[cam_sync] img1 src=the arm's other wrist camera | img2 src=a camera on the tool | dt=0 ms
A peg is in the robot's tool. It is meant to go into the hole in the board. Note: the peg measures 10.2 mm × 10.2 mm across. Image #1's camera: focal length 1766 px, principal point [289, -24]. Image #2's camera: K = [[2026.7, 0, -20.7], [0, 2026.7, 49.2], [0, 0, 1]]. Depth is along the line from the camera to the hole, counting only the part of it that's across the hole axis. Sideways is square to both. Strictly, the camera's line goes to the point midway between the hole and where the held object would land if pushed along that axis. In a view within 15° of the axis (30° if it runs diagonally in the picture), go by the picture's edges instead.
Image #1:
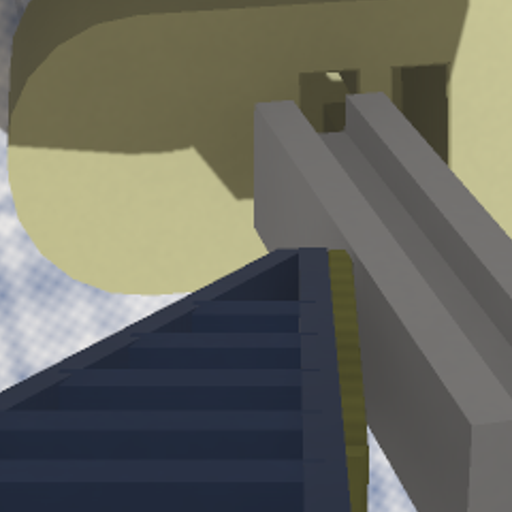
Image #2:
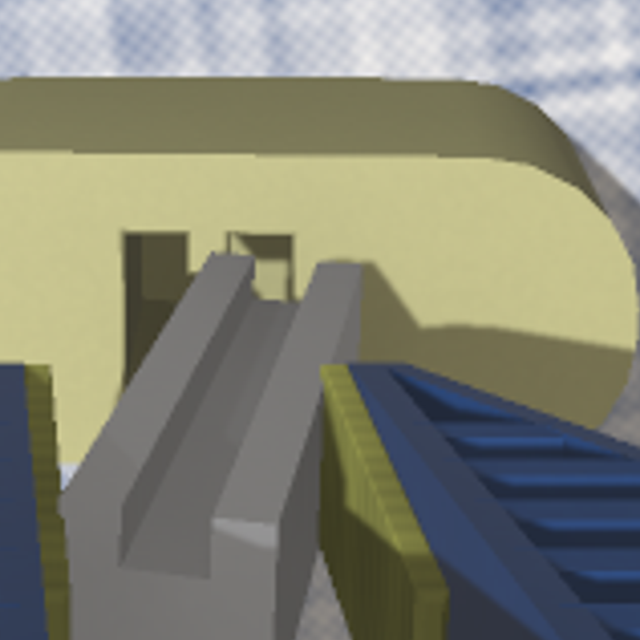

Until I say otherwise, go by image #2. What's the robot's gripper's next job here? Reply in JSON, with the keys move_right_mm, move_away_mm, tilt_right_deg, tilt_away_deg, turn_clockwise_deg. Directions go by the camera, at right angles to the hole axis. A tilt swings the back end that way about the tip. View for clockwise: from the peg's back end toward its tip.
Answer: {"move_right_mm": -5.1, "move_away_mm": 0.3, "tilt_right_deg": 7, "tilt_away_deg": 4, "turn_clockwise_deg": -2}
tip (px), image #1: [318, 159]
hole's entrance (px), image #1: [376, 140]
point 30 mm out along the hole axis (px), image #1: [467, 300]
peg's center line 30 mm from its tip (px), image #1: [455, 352]
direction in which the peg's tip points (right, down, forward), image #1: [-0.26, -0.30, 0.92]
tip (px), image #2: [283, 331]
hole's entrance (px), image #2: [208, 314]
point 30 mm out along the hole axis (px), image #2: [189, 506]
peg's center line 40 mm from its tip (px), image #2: [183, 568]
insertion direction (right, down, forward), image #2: [0.14, -0.23, 0.96]
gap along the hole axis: 0.30 cm
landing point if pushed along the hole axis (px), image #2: [283, 315]
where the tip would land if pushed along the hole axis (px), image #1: [312, 146]

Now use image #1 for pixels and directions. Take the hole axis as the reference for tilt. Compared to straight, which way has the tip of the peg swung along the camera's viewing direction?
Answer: Toward the camera

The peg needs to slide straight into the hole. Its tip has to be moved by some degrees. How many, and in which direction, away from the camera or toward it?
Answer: 7 degrees, away from the camera.
